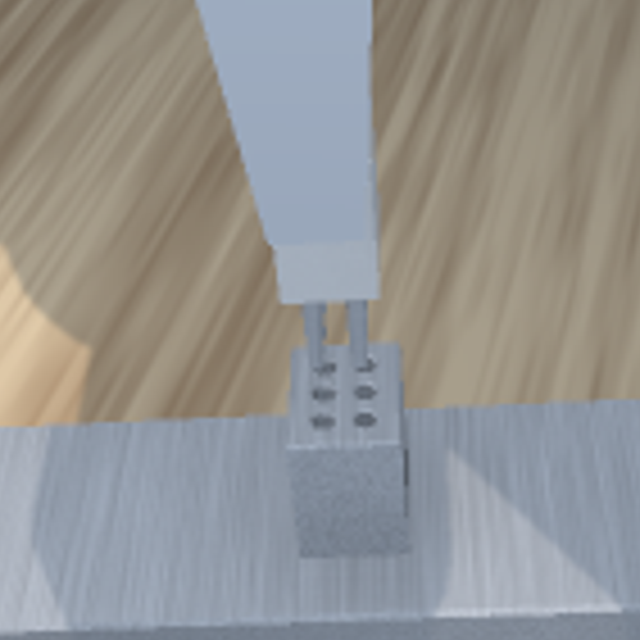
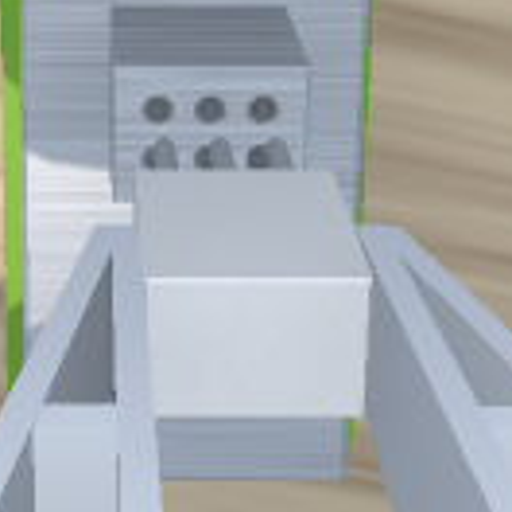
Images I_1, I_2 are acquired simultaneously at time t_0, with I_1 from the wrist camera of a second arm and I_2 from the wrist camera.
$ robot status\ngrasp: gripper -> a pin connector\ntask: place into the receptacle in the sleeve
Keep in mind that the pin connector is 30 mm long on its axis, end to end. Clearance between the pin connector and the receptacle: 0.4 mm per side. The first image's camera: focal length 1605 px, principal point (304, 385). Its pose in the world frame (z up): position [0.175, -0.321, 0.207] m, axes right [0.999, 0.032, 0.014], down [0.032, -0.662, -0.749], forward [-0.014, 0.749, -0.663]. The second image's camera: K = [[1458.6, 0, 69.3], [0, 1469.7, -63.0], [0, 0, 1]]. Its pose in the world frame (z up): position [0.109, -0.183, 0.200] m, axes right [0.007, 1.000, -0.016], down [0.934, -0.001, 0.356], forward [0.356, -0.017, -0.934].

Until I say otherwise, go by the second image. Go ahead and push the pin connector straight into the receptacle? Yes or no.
Yes. It's lined up and straight, so slide it straight in.
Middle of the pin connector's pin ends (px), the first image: (339, 336)
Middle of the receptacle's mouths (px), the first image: (344, 391)
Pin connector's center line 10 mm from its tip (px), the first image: (332, 269)
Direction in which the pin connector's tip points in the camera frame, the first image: [0.09, 0.75, 0.66]
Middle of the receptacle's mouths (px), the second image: (210, 135)
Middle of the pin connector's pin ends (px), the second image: (219, 173)
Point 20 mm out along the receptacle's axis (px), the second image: (228, 228)
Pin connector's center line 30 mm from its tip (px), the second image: (255, 347)
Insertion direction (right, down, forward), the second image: [0.02, -0.26, 0.97]
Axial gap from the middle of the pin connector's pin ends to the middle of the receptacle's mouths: 8.8 mm
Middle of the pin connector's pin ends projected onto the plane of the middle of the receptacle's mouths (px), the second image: (212, 135)
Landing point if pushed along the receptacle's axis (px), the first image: (344, 390)
